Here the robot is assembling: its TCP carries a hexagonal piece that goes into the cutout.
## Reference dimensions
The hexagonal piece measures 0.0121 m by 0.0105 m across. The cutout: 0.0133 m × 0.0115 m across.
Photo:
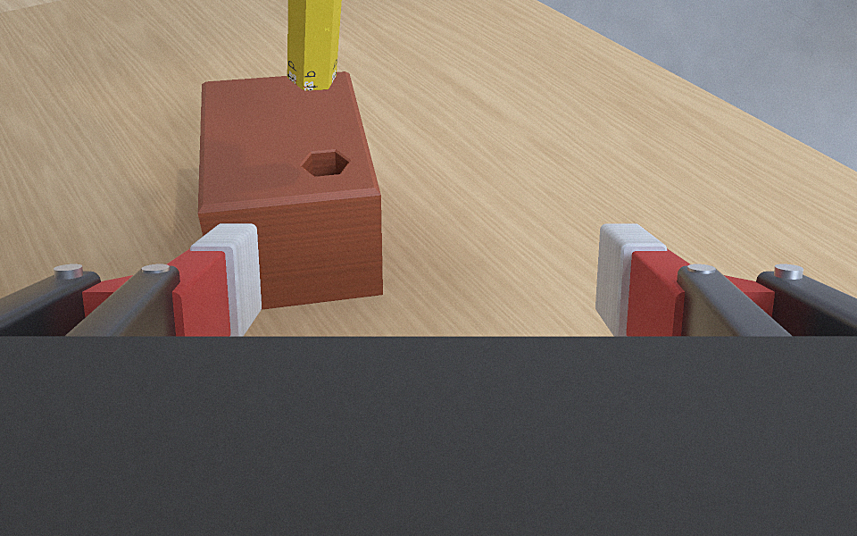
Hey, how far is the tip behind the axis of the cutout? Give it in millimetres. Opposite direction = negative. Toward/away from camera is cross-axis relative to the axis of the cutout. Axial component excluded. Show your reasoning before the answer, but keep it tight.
Tip at (311, 78), cutout at (325, 162)
Gap along the axis ≈ 30.4 mm
Pushed straight in, it lands at (320, 179)
Its miss has a component of 17.0 px toward the viewer
Scale that way ≈ 2.1 px/mm
Offset = 17.0 / 2.1 = 8.1 mm
So: -8.1
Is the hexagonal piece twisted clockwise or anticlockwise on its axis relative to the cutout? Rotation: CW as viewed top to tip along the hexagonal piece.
anticlockwise
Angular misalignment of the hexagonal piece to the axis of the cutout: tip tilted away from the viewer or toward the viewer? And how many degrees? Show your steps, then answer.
Tip at (311, 78)
10 mm back along its center line: (313, 43)
If it were straight, that would be at (308, 40)
The difference has a component of 2.7 px toward the viewer
At about 1.93 px/mm, that's 2.7 / 1.93 = 1.4 mm
Its top leans asin(1.4 / 10) = 8° that way, so its tip points away from the viewer
So: away, 8 degrees
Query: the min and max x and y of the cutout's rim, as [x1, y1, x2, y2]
[302, 150, 347, 175]
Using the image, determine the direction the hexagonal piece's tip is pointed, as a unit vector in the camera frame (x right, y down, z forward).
[-0.15, 0.64, 0.75]
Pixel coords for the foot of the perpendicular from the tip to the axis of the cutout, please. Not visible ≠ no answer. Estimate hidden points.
(317, 62)
